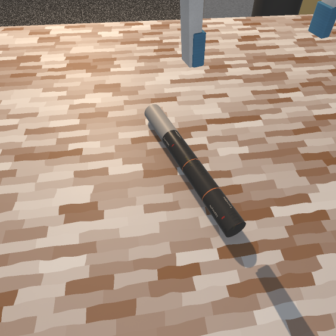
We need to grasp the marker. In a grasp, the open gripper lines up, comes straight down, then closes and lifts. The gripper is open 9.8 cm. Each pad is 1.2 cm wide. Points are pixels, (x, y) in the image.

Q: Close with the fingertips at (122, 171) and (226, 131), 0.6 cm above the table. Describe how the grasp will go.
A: It's held firmly, and lifts cleanly.
